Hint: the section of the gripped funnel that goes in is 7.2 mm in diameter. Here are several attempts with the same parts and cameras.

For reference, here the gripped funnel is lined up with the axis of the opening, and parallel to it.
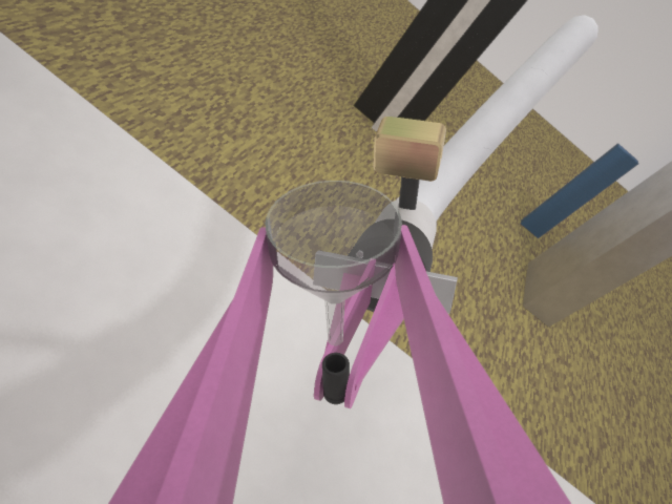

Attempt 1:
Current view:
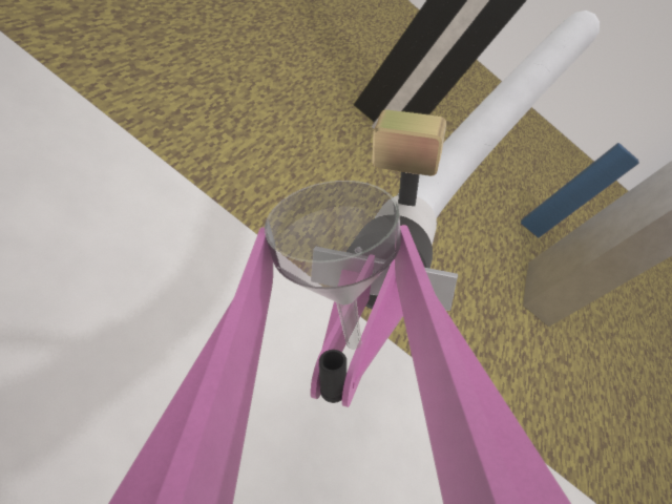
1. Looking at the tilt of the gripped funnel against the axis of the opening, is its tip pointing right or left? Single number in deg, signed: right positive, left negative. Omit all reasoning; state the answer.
+8
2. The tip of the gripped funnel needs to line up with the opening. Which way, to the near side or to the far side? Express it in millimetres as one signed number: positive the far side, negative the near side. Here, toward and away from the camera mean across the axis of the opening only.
-0.3
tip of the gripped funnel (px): (354, 343)
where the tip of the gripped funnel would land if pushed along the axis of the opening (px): (353, 360)

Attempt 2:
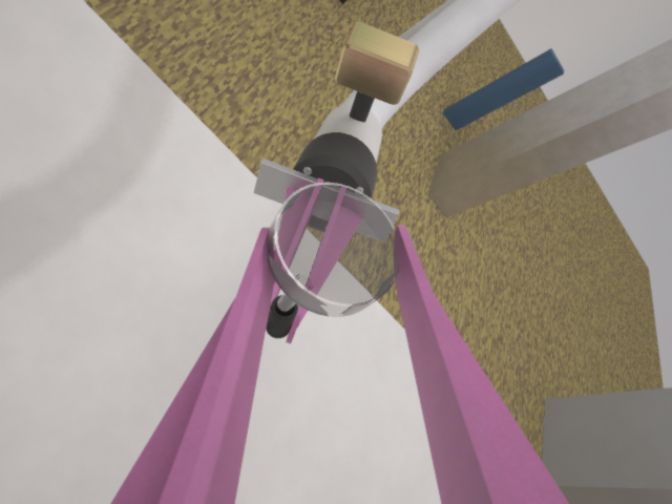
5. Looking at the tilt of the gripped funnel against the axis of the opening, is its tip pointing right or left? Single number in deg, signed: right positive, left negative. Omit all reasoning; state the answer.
-10
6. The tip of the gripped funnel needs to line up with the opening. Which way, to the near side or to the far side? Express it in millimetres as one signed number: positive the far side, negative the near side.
+1.9
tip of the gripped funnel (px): (284, 304)
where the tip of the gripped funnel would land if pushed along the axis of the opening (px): (282, 310)

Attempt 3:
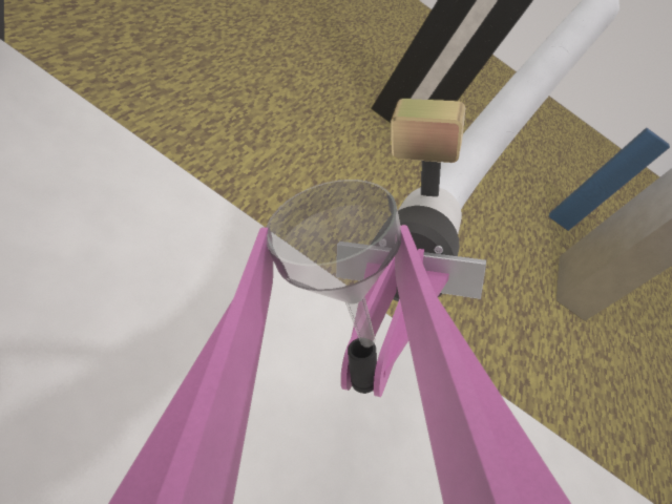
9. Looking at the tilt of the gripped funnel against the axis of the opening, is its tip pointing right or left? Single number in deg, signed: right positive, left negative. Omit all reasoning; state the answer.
+9
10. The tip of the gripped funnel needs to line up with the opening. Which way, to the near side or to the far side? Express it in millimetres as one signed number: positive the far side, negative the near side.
-0.1
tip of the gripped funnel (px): (367, 340)
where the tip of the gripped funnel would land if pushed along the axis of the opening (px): (368, 348)

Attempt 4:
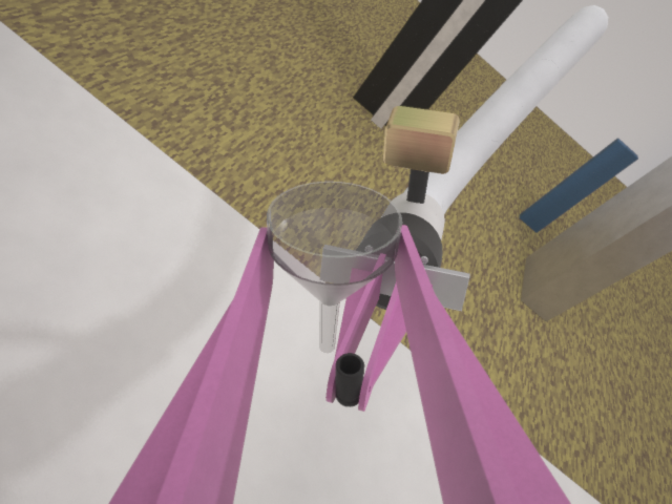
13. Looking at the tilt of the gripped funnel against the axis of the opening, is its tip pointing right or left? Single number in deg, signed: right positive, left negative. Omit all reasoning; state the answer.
-3
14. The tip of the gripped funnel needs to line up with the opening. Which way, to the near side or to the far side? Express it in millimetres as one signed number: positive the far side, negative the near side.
-1.8
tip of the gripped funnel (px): (327, 347)
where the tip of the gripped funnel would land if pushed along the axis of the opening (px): (327, 360)

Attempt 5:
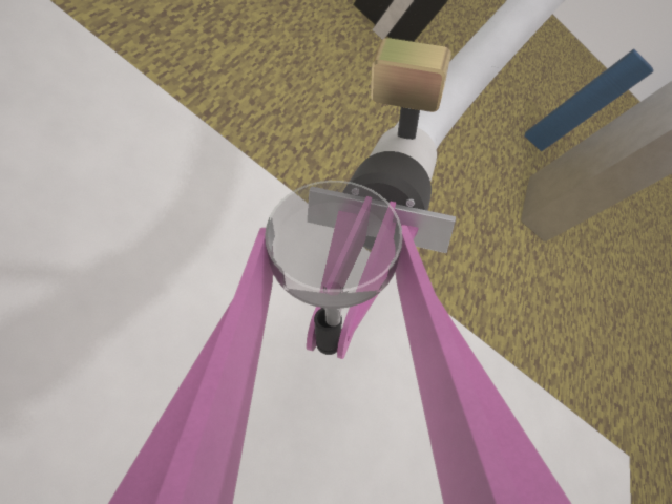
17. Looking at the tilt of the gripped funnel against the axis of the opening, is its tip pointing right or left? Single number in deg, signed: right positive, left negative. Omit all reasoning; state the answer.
-1
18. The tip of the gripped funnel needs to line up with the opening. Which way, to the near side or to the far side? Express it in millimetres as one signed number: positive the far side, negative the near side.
+0.9
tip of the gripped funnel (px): (333, 319)
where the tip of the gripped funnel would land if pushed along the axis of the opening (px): (333, 320)

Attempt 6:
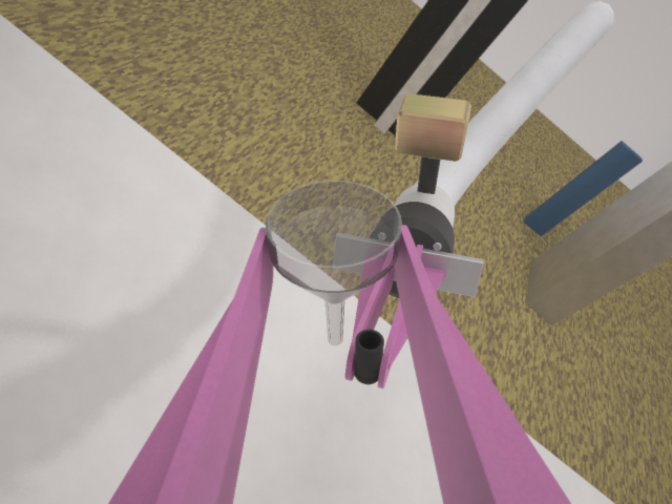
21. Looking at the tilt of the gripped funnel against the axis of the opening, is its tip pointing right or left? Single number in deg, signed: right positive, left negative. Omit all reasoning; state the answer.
0
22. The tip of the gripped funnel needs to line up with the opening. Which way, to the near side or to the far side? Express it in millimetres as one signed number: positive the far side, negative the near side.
+1.3
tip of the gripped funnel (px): (335, 339)
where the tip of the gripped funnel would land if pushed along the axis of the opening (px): (335, 341)

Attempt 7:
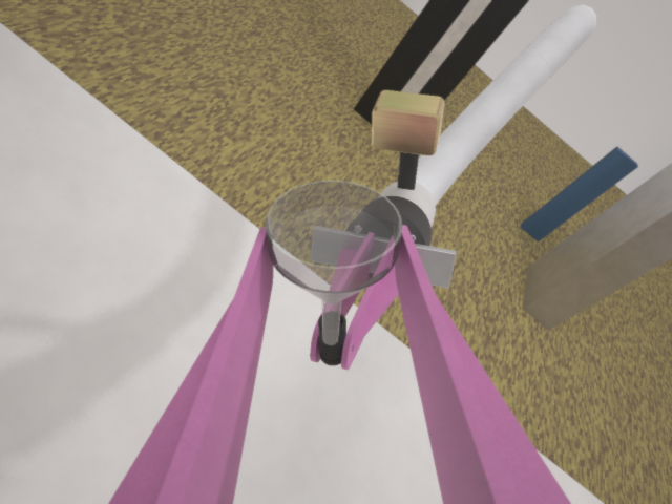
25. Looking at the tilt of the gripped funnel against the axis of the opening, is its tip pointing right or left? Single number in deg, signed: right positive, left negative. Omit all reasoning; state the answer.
-2
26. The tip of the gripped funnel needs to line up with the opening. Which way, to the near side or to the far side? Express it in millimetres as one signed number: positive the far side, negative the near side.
+9.3
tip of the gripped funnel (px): (330, 339)
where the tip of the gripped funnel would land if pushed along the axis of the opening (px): (330, 340)
